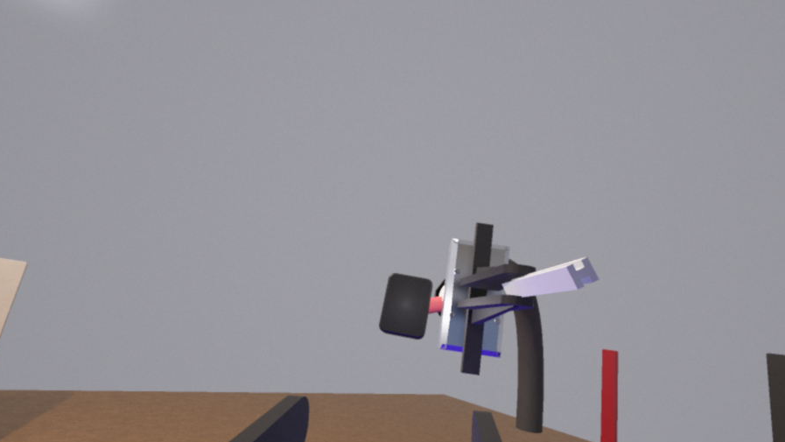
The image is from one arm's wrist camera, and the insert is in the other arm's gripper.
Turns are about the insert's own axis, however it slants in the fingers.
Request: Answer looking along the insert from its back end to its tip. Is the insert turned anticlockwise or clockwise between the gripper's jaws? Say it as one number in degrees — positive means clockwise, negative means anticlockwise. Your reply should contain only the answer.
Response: 31
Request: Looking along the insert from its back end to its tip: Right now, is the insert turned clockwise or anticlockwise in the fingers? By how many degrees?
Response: 31° clockwise
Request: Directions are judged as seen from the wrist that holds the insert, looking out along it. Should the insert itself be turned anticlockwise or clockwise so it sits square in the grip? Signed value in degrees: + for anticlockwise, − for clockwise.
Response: 31
